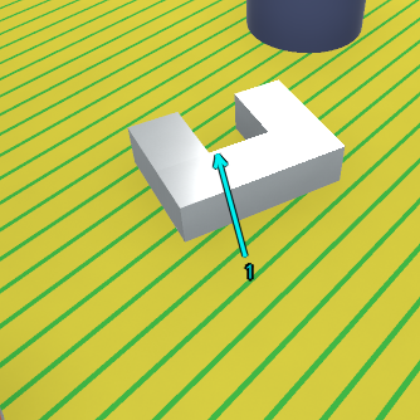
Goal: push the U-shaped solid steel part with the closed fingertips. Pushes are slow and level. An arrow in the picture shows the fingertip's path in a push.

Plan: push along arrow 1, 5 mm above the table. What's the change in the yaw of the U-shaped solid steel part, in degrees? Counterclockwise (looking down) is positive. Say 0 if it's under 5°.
-37

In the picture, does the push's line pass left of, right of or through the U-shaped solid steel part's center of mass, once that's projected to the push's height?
Left of it

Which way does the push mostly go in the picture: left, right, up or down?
up

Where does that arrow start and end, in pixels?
From [244, 255] to [217, 155]
